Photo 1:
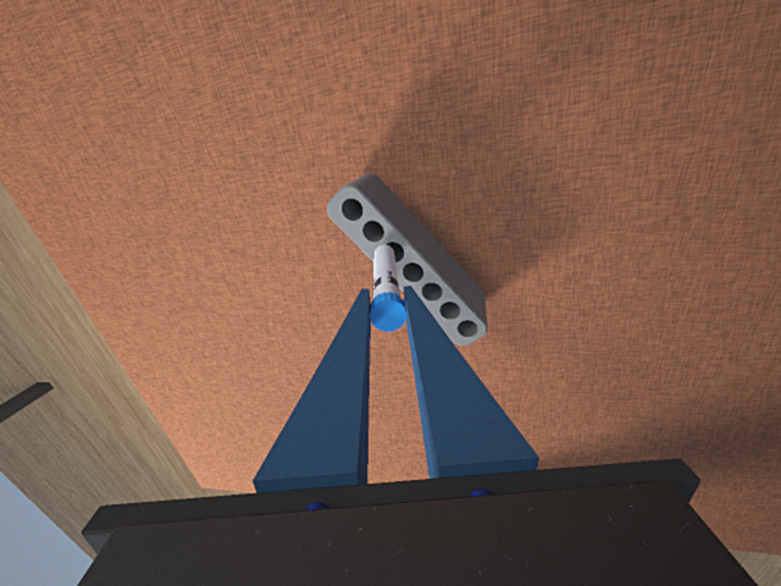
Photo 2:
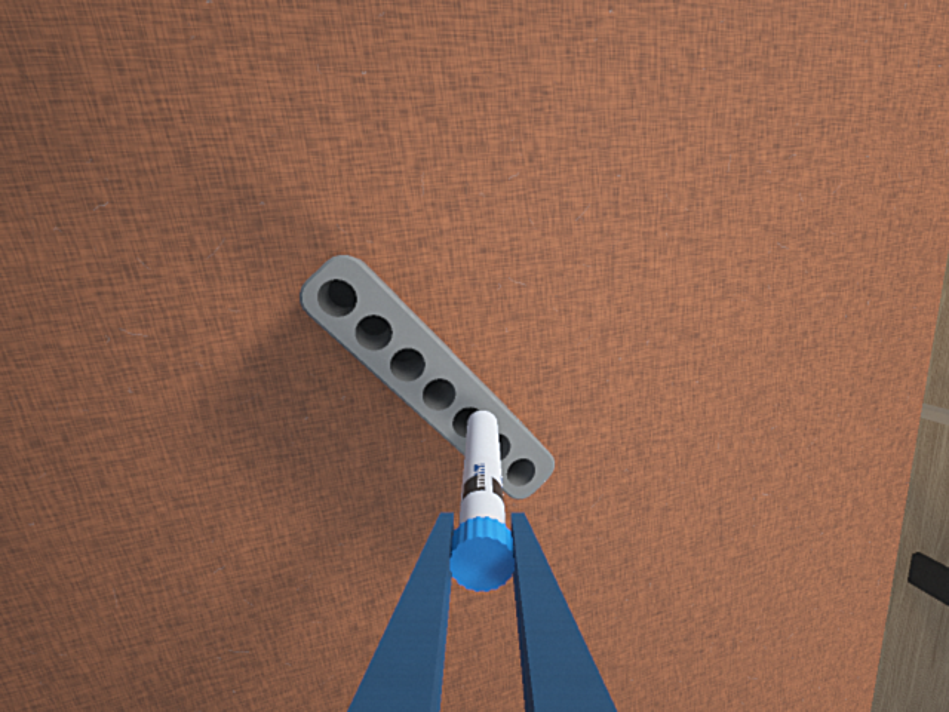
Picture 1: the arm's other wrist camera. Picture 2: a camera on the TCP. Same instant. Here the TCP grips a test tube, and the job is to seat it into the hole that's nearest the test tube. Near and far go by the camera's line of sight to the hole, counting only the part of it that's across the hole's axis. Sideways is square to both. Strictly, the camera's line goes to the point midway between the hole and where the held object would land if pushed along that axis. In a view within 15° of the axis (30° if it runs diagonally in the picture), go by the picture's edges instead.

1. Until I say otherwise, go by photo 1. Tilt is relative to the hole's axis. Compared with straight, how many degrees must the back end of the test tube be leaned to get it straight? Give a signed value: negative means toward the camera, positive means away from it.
+9°
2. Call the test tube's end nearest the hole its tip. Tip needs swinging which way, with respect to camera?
Toward the camera.
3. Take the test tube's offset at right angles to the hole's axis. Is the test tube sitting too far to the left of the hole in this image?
Yes
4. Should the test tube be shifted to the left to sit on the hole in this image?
No
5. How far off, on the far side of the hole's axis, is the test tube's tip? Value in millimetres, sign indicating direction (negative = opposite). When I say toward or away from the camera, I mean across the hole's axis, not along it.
+3.4
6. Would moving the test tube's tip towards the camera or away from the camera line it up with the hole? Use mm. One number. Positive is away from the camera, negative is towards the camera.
-3.4
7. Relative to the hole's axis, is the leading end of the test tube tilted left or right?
left
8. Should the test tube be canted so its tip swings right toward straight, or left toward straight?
Right
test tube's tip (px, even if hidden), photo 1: x=384, y=253
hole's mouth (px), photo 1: x=393, y=252
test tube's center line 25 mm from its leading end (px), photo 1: x=385, y=266
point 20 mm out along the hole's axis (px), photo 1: x=387, y=262
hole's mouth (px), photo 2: x=468, y=422
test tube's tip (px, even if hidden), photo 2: x=482, y=423
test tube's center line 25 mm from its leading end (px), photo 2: x=482, y=447
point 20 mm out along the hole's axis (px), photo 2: x=477, y=438
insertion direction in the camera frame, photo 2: [-0.25, -0.21, 0.95]
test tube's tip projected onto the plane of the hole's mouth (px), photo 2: x=480, y=420
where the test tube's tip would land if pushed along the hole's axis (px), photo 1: x=385, y=252
